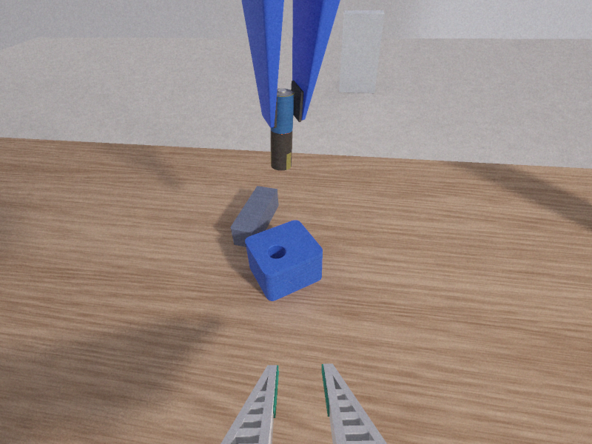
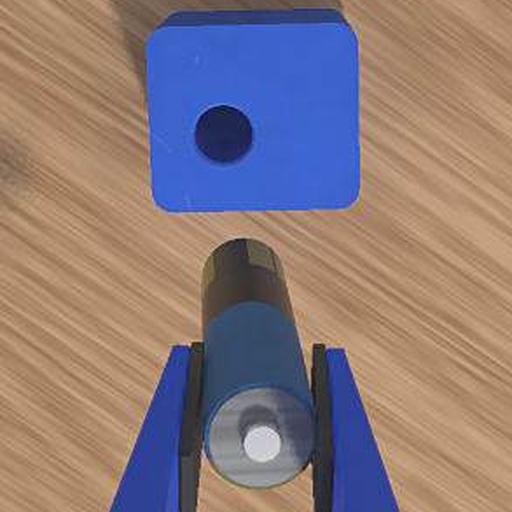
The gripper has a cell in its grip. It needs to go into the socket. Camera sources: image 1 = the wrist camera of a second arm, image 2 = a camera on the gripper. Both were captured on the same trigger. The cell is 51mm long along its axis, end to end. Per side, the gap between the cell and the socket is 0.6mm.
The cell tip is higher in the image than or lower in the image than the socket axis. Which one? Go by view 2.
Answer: Lower
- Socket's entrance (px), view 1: (276, 251)
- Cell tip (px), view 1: (281, 165)
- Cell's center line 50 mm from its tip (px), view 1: (282, 91)
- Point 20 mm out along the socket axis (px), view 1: (275, 234)
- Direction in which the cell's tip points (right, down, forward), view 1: [-0.03, 0.77, 0.64]
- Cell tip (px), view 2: (243, 276)
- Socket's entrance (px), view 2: (223, 134)
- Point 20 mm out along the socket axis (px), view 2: (219, 154)
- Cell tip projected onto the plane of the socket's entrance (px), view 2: (252, 151)
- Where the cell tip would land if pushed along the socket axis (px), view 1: (286, 251)
